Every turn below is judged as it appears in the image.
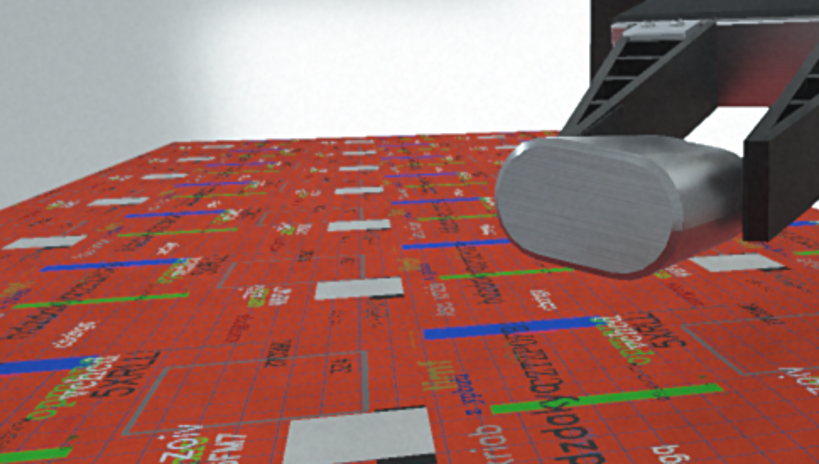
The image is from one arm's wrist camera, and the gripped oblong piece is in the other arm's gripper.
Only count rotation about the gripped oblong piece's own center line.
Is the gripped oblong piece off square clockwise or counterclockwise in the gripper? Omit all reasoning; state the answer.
Clockwise
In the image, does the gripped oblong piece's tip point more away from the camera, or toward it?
Toward
